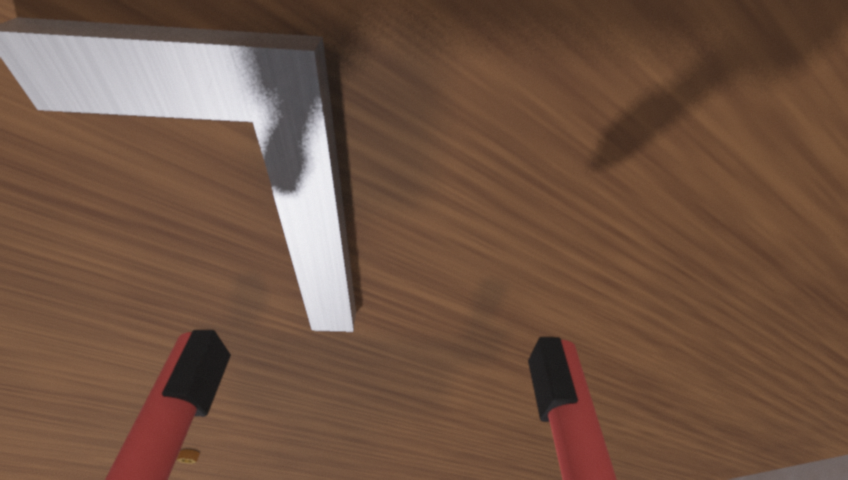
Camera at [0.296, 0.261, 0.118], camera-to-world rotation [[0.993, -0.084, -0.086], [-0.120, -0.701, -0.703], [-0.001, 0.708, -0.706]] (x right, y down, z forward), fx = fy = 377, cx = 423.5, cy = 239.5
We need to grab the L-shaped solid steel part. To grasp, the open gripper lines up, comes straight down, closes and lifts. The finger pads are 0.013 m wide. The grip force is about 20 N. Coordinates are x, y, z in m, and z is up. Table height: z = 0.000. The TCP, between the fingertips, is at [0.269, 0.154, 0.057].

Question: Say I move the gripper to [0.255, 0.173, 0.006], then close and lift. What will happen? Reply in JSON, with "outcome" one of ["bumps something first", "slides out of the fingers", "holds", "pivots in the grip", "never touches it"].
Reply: {"outcome": "holds"}

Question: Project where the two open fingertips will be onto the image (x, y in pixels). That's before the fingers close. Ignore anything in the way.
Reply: [216, 199] and [473, 206]

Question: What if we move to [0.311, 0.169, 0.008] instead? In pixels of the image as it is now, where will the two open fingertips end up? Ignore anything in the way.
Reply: [362, 195] and [622, 203]

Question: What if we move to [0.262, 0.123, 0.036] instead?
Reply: [264, 335] and [499, 340]

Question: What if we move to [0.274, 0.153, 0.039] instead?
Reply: [260, 296] and [536, 302]

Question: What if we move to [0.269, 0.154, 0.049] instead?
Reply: [233, 321] and [527, 327]
